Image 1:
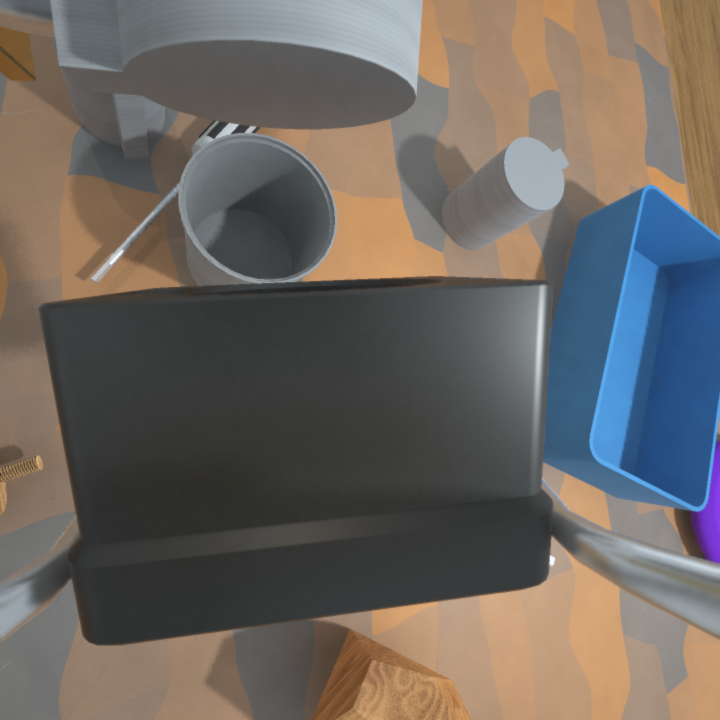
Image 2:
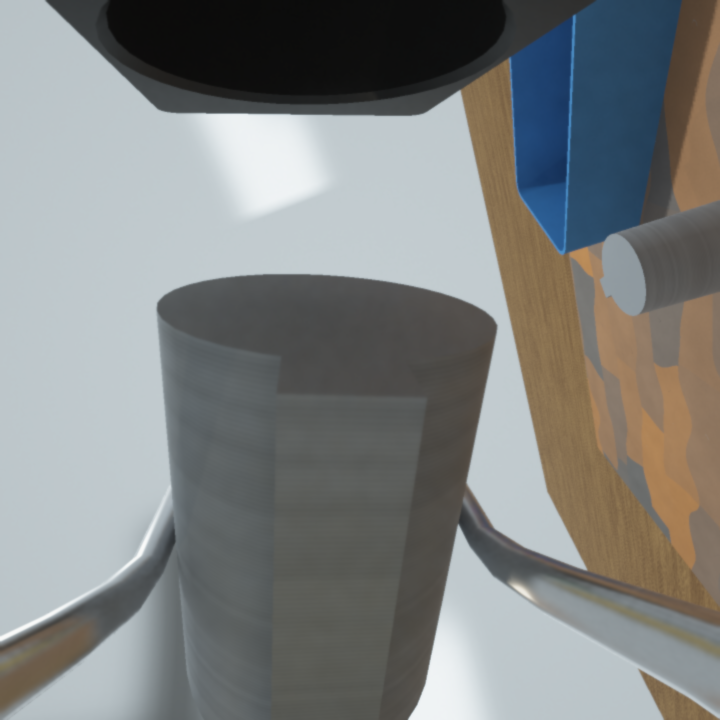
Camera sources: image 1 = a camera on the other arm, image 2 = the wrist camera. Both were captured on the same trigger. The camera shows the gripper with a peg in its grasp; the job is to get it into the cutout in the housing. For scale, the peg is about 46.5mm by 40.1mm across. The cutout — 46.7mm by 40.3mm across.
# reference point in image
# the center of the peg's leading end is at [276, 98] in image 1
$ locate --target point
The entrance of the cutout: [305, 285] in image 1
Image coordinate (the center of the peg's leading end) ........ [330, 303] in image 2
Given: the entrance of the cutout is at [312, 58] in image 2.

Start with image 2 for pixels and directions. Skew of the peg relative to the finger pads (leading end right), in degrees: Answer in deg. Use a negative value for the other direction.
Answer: 5

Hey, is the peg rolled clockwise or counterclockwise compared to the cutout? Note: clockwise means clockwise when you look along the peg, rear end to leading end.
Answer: Counterclockwise

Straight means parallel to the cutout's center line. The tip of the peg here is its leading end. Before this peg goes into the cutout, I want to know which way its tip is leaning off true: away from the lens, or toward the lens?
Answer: Toward the lens

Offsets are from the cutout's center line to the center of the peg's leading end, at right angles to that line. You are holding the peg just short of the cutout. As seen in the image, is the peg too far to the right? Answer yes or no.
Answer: Yes

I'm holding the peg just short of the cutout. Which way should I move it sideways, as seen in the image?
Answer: Left.

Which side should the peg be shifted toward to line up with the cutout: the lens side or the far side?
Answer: the far side

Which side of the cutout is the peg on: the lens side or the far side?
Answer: the lens side
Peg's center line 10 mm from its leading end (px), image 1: [275, 16]
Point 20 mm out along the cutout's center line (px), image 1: [298, 147]
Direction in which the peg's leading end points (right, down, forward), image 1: [-0.03, 0.96, 0.28]
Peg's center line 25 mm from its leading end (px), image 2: [320, 472]
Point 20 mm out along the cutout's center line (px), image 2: [319, 245]
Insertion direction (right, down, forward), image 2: [-0.02, -0.95, -0.32]
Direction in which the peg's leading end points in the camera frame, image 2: [0.07, -0.93, -0.35]
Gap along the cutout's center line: 27 mm
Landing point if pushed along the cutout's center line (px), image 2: [322, 50]
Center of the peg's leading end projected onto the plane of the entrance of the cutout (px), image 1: [288, 285]

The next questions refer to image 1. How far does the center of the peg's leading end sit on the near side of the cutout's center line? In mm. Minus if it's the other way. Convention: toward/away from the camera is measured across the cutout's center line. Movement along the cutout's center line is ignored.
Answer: -1

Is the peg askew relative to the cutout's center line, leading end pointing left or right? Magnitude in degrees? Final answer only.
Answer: 3° left

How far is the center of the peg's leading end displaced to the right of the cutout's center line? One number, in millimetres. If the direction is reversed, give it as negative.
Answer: -3

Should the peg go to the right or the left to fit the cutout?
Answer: It should go to the right.
